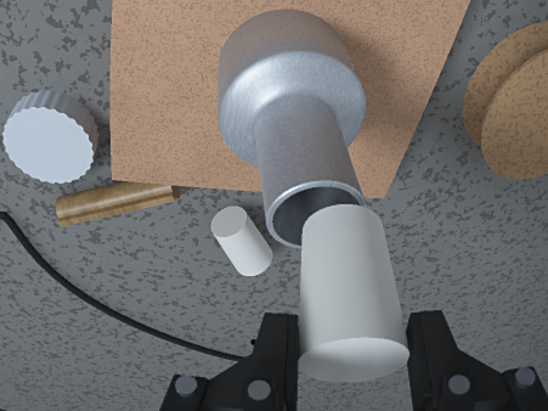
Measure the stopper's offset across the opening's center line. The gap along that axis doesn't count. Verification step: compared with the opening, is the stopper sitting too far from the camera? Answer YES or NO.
YES
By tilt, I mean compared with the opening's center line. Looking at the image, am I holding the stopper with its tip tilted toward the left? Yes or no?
No
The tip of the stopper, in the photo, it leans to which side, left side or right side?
right
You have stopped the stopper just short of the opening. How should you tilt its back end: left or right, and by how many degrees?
Right, 8°
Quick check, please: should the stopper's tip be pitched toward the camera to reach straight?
Yes
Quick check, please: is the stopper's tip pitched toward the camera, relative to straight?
No
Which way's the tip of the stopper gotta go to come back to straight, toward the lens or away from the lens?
Toward
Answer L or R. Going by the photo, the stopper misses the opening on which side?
R
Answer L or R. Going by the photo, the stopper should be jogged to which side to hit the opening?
L
